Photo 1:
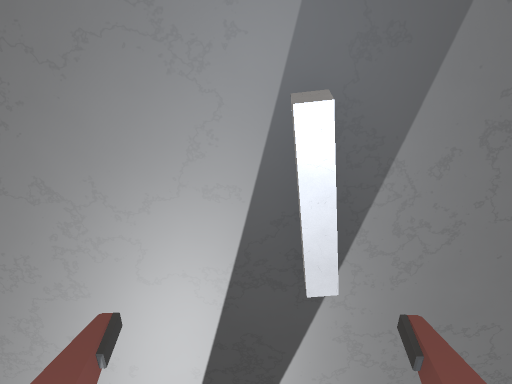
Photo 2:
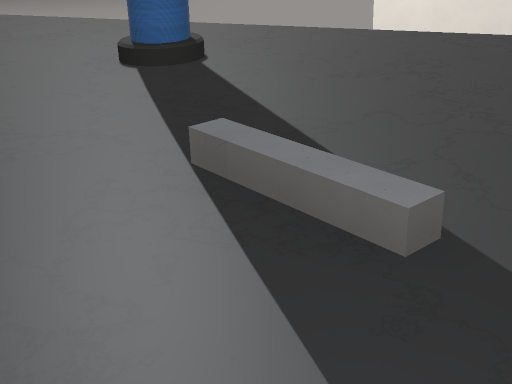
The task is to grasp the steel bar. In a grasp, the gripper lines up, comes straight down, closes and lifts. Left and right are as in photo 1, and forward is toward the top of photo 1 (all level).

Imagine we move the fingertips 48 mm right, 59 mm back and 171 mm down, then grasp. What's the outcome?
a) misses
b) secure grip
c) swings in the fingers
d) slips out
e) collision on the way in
b

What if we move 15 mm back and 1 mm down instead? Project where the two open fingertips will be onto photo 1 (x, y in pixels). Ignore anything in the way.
(130, 351) and (389, 353)

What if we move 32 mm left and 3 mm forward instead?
(11, 309) and (290, 310)

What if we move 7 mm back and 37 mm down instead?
(152, 258) and (367, 259)
